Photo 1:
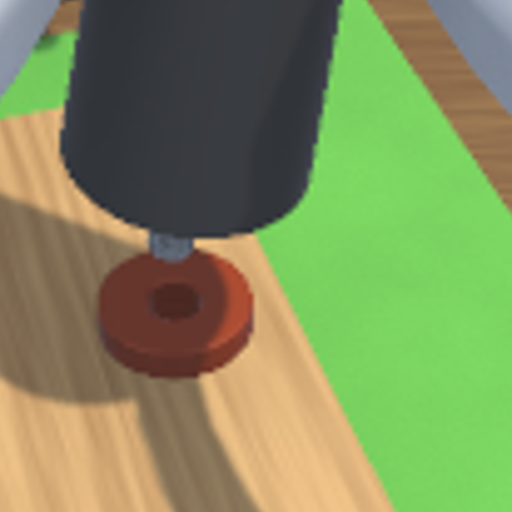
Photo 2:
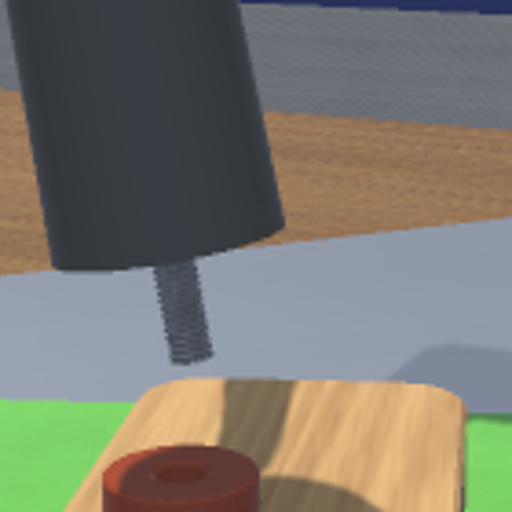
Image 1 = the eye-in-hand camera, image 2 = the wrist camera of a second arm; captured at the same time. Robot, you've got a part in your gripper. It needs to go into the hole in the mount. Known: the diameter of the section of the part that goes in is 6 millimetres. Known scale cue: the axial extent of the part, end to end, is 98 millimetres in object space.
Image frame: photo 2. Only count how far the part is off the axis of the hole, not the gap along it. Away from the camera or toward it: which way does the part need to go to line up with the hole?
toward
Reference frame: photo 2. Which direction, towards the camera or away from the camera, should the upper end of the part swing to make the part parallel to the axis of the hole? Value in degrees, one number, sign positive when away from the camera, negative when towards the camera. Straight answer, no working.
-4
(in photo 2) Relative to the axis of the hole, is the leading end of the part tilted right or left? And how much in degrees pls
9 deg right
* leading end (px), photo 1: (169, 246)
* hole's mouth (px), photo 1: (174, 297)
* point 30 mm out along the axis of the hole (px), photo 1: (163, 127)
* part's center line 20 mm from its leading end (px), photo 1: (190, 125)
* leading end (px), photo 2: (192, 359)
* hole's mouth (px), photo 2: (181, 471)
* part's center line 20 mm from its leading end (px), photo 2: (163, 210)
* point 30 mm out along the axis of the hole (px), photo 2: (173, 249)
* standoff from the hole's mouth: 14.1 mm
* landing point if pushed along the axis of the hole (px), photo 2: (195, 459)
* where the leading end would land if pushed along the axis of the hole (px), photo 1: (175, 321)
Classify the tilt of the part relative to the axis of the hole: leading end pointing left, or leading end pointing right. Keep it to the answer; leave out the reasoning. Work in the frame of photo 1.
left
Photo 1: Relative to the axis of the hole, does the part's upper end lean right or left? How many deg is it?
10 deg right
